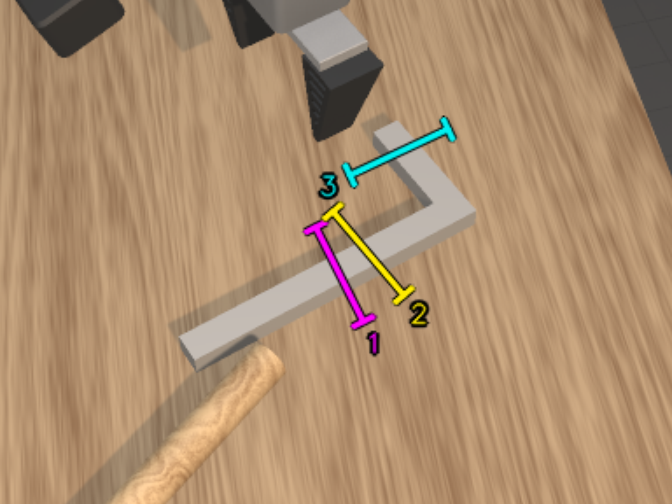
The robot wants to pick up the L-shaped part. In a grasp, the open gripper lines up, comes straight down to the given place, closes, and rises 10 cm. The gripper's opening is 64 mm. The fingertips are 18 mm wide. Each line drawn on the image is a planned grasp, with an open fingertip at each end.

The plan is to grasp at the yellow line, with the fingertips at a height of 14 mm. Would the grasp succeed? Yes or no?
No
